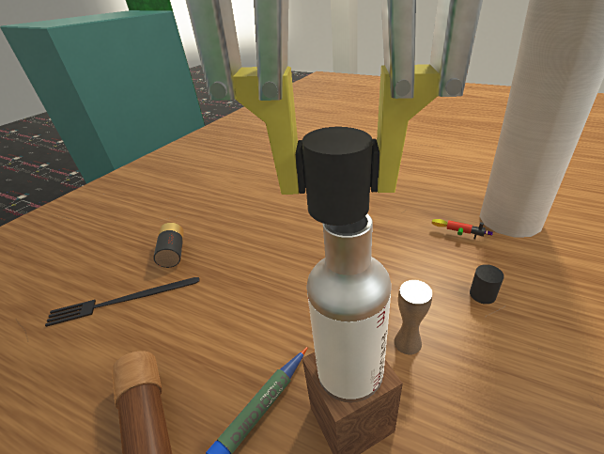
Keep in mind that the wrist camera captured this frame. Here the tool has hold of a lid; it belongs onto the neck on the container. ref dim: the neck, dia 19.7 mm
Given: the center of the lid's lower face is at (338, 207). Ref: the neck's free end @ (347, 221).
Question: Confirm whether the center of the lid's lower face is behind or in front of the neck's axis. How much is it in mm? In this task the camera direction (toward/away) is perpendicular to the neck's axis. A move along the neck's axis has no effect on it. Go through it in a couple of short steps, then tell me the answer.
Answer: Bottom at (338, 207), neck at (347, 221)
Gap along the axis ≈ 4.0 mm
Pushed straight on, it lands at (338, 216)
Its miss has a component of 5.3 px away from the viewer
Scale that way ≈ 1.43 px/mm
Offset = 5.3 / 1.43 = 3.7 mm
Answer: 3.7 mm behind
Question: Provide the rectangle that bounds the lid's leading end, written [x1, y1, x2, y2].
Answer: [307, 192, 368, 225]
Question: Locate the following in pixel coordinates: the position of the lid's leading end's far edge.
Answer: (338, 192)
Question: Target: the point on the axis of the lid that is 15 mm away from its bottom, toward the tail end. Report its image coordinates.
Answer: (337, 173)
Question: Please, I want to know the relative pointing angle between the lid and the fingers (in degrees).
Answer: 0
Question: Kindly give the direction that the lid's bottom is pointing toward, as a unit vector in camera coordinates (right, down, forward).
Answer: [0.01, 0.78, 0.62]
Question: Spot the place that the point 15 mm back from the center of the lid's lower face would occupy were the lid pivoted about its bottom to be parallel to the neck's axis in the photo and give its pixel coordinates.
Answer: (337, 173)
